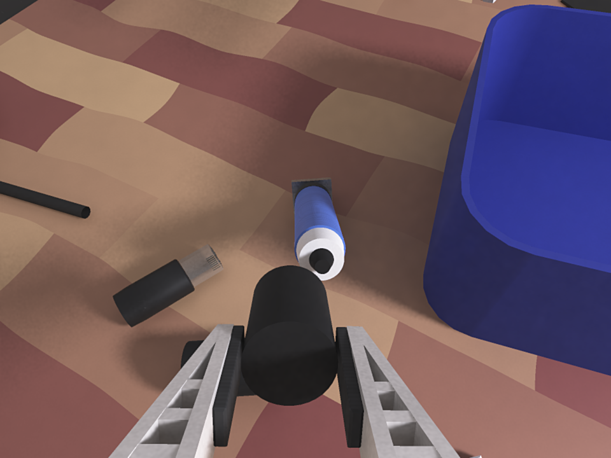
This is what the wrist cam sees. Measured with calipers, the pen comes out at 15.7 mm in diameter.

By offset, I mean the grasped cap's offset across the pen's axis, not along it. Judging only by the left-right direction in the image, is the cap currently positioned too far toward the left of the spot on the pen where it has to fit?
Yes
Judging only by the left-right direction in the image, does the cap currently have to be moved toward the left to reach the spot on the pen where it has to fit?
No
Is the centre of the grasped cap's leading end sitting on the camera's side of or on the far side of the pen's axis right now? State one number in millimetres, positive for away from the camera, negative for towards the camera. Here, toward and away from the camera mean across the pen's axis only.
+5.3
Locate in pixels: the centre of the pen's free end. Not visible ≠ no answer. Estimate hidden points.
(322, 267)
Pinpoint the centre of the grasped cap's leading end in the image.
(290, 299)
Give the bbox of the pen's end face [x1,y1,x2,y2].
[314, 259, 330, 274]
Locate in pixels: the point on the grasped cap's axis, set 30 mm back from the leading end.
(289, 360)
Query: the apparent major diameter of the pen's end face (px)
16 px
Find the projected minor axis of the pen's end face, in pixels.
14 px
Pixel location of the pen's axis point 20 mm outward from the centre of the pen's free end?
(327, 297)
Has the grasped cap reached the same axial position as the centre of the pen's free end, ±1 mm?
No
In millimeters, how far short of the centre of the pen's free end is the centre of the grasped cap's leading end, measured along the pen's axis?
9.5 mm
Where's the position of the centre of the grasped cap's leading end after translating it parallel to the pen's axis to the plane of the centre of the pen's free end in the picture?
(290, 284)
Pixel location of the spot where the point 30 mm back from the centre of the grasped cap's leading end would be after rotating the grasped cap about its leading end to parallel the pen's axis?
(288, 361)
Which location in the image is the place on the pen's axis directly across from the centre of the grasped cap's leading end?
(324, 280)
